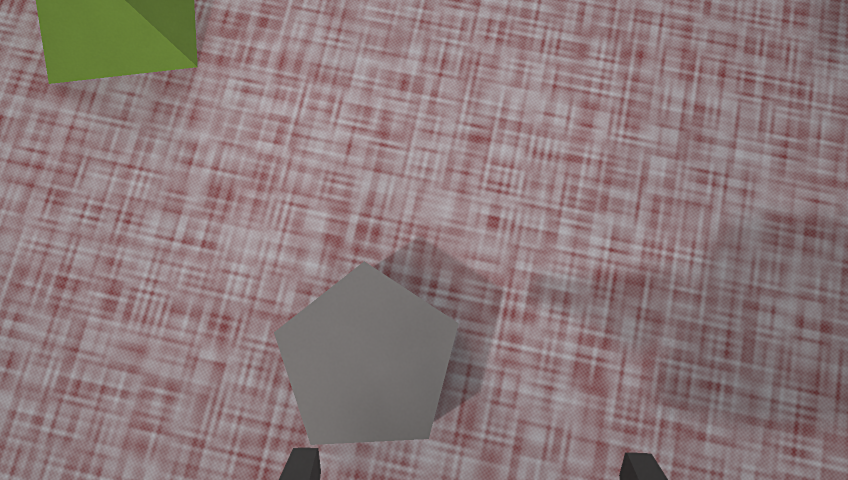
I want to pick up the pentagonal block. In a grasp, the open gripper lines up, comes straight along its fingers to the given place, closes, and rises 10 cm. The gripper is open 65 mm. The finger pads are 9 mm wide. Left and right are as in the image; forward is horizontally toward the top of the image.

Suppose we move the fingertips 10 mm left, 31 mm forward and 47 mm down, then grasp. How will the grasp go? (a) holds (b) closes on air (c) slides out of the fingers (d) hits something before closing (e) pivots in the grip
b

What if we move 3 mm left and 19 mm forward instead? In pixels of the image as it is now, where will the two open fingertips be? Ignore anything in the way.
(310, 369) and (605, 373)
